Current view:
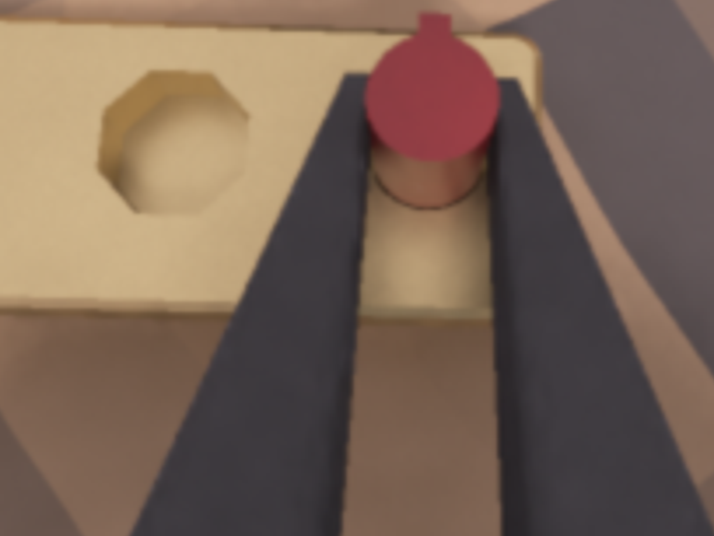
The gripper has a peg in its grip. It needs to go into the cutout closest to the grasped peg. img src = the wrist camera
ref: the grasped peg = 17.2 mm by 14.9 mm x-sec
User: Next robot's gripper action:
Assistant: It's lined up and straight, so push it straight in.
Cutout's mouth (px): (428, 149)
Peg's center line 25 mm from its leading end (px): (431, 106)
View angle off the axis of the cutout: 12.4°
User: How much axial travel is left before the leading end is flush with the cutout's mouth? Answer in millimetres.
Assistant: Hard to tell when looking along the axis: roughly 0 to 12 mm. A look from the side would help.
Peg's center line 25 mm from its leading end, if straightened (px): (432, 105)
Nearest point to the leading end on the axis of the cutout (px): (428, 148)
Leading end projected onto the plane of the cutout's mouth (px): (428, 152)
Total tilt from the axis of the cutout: 0.1°
